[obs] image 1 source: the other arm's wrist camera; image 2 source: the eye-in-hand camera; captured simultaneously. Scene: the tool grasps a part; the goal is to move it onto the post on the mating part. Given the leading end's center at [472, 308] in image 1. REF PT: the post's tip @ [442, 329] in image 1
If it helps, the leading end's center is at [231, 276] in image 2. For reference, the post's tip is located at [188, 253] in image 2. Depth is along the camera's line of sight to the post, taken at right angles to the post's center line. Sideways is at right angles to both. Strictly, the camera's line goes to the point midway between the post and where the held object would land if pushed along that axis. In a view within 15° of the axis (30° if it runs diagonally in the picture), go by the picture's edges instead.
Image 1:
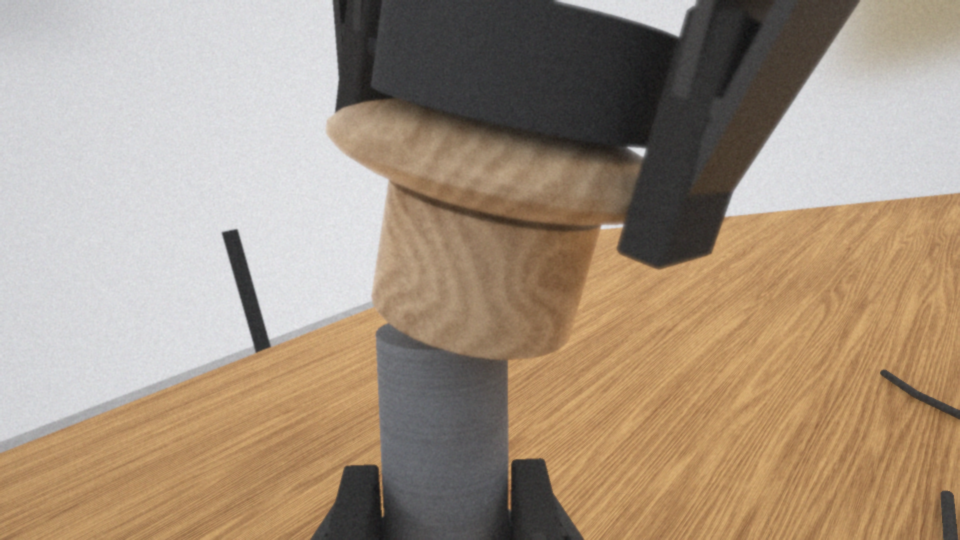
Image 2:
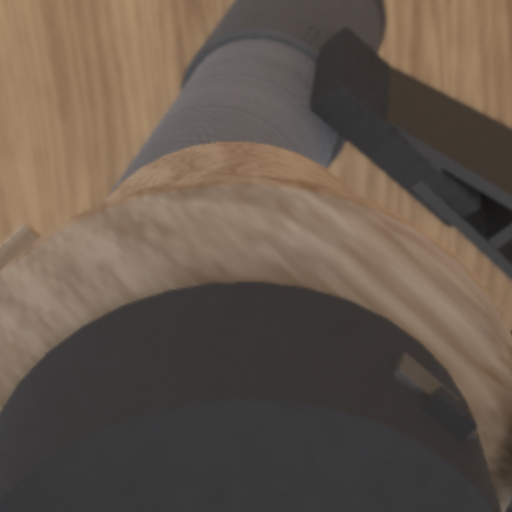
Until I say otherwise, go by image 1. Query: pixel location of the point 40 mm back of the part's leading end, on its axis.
[520, 81]
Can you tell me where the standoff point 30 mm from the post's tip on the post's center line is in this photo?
[438, 169]
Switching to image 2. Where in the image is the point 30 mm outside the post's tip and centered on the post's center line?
[101, 419]
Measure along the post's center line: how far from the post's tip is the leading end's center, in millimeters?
5 mm
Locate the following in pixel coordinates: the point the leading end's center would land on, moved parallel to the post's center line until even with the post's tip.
[241, 253]
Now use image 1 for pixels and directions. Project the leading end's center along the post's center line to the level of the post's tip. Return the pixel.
[472, 335]
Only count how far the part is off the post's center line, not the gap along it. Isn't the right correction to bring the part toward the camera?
No
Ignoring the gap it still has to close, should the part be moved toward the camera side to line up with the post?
No
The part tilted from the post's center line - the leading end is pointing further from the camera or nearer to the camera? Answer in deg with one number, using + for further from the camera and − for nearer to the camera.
11
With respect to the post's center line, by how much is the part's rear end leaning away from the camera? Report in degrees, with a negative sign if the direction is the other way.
-11
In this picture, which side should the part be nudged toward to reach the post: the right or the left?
It should be nudged toward the left.
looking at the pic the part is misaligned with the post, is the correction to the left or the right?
to the left
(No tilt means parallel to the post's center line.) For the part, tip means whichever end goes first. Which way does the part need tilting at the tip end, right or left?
Right
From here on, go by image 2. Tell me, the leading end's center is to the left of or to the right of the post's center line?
Right
